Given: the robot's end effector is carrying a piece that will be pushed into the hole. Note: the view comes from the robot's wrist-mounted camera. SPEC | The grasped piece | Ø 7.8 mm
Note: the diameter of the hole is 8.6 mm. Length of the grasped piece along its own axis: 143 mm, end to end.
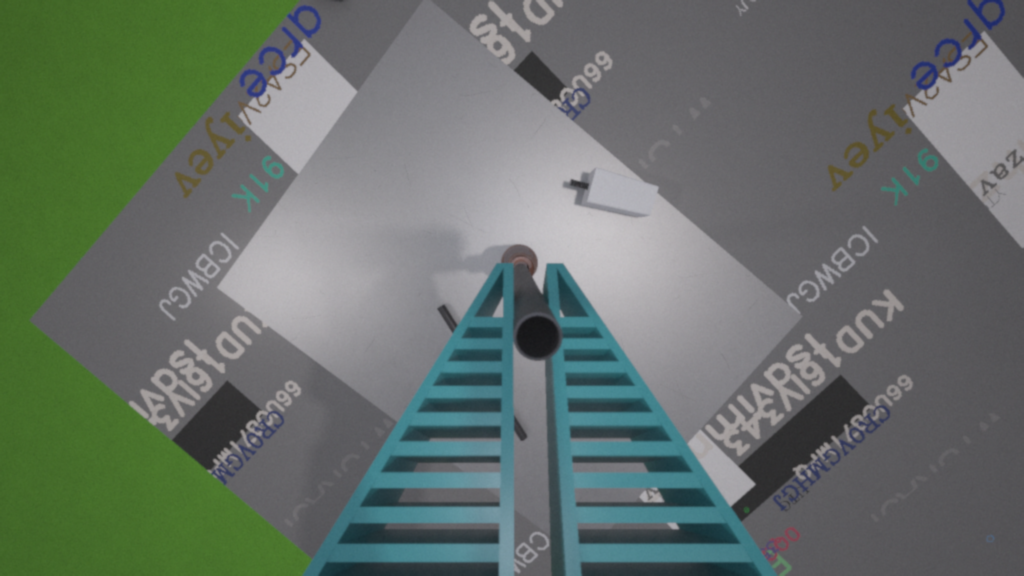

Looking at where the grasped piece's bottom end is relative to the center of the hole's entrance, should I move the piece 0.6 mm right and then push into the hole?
Yes. It's already straight, so go ahead.
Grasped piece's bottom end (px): (520, 270)
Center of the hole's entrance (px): (521, 269)
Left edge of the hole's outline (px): (513, 269)
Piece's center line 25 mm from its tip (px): (521, 274)
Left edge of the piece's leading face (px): (513, 270)
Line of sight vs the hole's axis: 4.1°
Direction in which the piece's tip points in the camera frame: [0.00, -0.12, 0.99]
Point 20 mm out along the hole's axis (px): (522, 271)
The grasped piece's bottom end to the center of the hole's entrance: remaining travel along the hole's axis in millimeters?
Unclear when looking along the axis: about 0 to 19 mm. A side view would settle it.
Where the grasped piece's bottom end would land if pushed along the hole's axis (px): (520, 269)
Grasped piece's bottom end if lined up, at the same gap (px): (521, 270)
